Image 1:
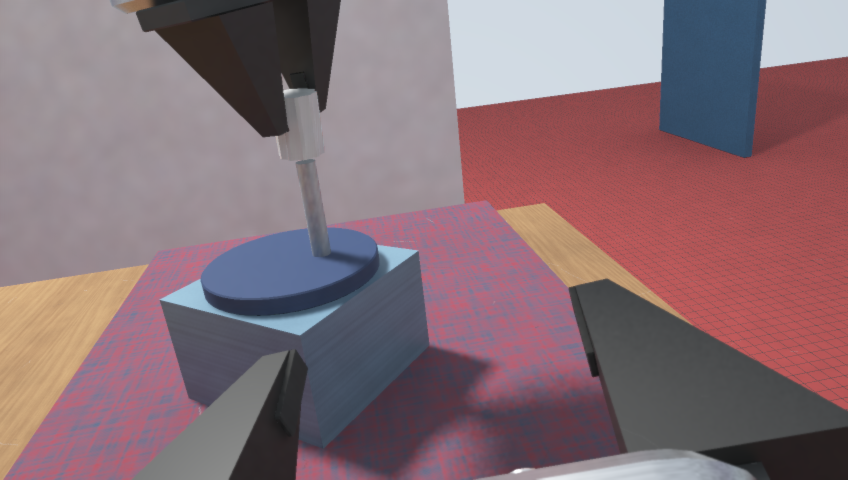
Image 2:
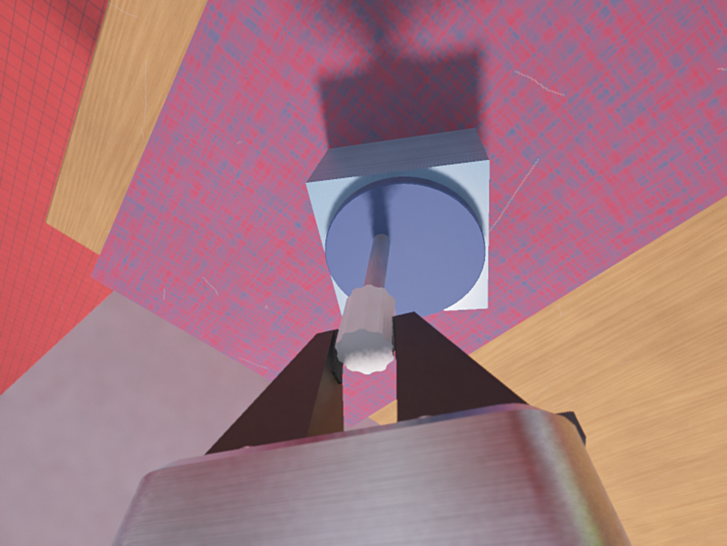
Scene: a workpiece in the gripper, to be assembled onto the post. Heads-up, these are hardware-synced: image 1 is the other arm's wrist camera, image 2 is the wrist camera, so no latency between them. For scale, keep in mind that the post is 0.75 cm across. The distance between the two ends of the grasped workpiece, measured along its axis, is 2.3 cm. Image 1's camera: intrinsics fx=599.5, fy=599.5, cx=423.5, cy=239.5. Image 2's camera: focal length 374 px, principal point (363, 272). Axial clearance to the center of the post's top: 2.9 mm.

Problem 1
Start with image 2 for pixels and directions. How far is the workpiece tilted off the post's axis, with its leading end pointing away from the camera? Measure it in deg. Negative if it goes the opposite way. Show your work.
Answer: If it were straight, the workpiece would be seen about 41° from end-on
It's seen about 36° from end-on
Its back end leans 41 - 36 = 5° toward the camera, so its leading end points away from the camera
Answer: 5
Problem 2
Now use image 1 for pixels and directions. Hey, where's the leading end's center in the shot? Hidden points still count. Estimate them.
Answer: (302, 153)
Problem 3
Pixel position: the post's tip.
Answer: (305, 161)
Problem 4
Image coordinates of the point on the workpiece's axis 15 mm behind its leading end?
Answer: (295, 114)
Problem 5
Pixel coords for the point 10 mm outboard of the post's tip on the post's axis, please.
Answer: (300, 135)
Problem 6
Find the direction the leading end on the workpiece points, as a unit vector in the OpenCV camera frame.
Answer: [0.06, 0.90, 0.43]
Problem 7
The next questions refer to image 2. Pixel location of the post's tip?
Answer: (372, 297)
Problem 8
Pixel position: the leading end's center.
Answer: (370, 305)
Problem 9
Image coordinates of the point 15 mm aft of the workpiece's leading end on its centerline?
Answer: (366, 335)
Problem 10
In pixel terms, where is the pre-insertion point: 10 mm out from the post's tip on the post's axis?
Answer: (368, 317)
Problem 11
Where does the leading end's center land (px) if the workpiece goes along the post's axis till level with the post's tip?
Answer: (371, 300)
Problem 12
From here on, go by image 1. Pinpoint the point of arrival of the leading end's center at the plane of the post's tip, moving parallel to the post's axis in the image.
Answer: (303, 161)
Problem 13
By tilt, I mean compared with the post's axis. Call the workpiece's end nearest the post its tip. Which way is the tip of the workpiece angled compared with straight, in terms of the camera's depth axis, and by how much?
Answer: Away from the camera, 5°
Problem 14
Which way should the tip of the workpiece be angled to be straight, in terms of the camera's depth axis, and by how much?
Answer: Toward the camera, 5°
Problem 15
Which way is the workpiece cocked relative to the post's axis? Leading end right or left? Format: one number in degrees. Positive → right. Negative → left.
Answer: -1
